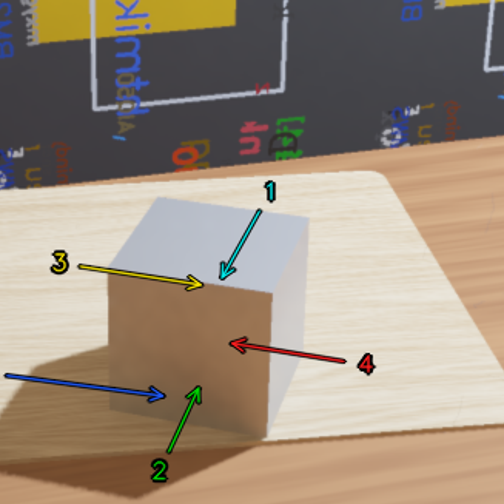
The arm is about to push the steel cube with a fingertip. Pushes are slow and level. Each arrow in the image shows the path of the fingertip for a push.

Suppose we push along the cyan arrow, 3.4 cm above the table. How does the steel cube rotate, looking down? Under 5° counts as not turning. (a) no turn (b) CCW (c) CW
a

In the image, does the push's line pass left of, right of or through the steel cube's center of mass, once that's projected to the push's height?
Through it

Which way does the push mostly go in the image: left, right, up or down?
down
